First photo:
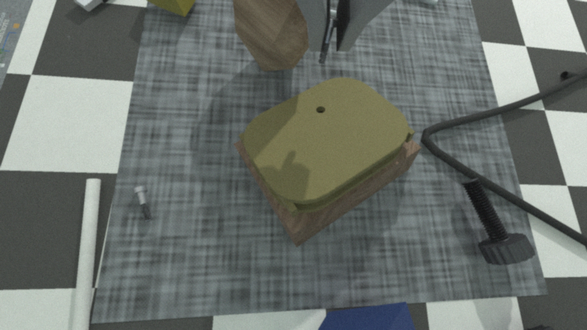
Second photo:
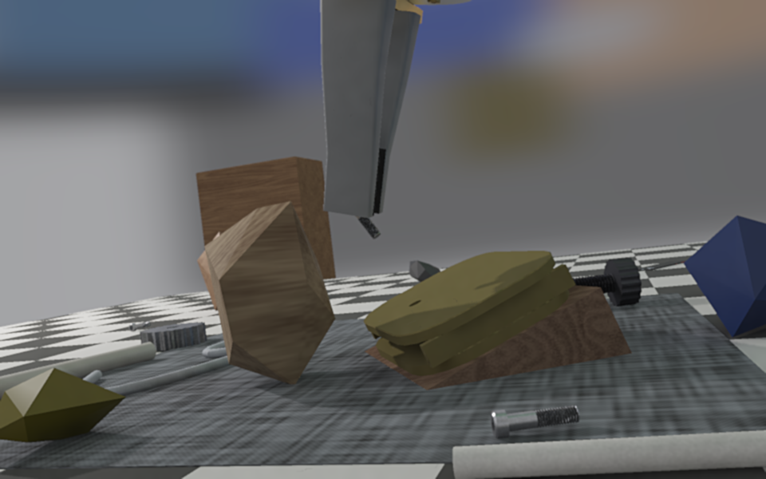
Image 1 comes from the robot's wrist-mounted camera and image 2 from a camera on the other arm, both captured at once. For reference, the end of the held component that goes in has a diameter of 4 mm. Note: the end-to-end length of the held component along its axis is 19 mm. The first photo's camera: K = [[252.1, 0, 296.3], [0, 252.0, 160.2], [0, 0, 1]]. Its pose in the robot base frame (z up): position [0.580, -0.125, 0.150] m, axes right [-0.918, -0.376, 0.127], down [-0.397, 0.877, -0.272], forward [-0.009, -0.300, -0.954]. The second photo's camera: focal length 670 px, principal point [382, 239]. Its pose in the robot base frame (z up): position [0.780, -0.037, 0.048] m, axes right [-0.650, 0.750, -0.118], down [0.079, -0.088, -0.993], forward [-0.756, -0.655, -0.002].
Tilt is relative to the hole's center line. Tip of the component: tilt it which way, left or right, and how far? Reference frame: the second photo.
11° to the left

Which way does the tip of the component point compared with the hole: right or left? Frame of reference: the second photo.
Right

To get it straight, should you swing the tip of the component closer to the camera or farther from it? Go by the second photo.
farther

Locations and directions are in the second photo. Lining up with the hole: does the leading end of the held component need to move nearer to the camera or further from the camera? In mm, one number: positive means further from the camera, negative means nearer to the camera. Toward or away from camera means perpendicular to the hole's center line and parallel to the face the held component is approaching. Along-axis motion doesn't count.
-1
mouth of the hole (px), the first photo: [320, 109]
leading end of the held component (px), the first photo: [321, 63]
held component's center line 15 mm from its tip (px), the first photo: [329, 29]
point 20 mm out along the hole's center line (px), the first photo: [321, 81]
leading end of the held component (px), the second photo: [377, 236]
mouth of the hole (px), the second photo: [415, 303]
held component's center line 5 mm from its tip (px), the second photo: [369, 226]
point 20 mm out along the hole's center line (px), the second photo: [392, 257]
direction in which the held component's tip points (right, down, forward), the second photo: [0.59, 0.77, -0.24]
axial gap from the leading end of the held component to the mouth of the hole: 30 mm
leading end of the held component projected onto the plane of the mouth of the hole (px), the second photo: [411, 304]
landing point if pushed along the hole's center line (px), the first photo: [320, 107]

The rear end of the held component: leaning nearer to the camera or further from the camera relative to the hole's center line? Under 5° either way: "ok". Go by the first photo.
further

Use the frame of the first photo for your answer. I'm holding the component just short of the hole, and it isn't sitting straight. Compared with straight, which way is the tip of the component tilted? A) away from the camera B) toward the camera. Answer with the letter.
B
